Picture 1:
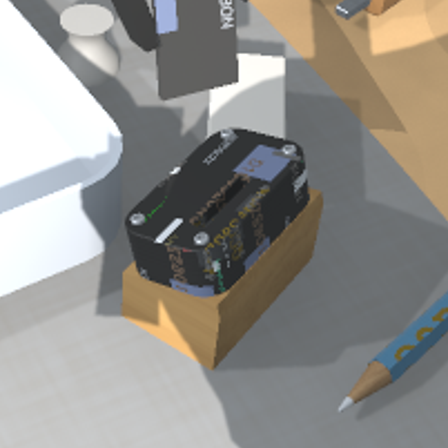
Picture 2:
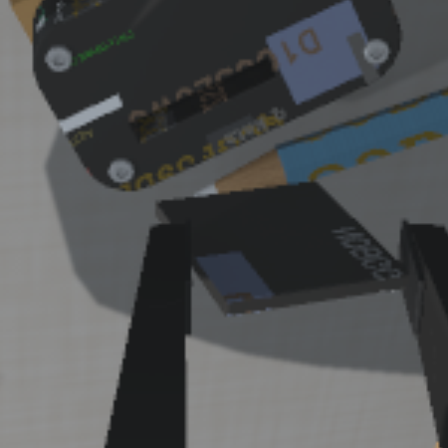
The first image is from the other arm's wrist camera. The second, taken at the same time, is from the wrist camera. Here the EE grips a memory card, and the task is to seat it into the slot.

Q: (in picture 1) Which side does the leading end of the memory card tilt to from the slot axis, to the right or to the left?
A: left
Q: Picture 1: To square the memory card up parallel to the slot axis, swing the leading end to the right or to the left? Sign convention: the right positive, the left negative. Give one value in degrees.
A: +8
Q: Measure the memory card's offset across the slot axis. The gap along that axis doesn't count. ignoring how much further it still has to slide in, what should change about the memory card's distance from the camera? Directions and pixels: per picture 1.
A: make it closer
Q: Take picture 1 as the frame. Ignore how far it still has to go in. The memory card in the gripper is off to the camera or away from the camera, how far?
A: Away from the camera, 1 mm.
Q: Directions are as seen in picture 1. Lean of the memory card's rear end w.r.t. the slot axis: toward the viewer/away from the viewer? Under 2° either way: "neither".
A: away
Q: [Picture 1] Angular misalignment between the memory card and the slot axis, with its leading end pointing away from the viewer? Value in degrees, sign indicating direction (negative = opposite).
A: -9
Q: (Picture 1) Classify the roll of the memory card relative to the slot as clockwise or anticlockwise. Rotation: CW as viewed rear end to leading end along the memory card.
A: clockwise
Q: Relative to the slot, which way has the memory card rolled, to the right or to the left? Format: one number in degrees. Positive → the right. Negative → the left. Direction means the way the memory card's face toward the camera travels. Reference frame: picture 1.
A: -25
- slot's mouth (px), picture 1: [222, 200]
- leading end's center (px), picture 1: [199, 90]
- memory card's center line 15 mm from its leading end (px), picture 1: [196, 39]
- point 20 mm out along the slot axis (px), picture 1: [211, 144]
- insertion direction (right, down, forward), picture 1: [0.25, 0.66, 0.71]
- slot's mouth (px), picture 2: [203, 100]
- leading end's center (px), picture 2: [236, 197]
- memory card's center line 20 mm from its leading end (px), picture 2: [285, 254]
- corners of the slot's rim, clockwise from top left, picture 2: [130, 123], [268, 58], [277, 76], [140, 141]
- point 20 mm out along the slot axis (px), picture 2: [218, 151]
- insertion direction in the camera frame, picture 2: [-0.10, -0.45, 0.89]
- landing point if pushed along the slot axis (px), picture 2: [205, 94]
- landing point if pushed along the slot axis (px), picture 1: [221, 198]
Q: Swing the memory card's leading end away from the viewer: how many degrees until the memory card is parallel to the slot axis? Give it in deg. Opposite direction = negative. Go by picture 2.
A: -1
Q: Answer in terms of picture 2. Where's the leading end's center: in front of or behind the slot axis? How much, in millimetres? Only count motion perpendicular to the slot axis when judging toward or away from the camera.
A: 1 mm in front
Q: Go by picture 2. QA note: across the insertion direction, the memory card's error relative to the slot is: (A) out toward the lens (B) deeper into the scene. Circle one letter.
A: A
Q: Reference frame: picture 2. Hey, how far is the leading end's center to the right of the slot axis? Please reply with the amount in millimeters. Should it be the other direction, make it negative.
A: +1
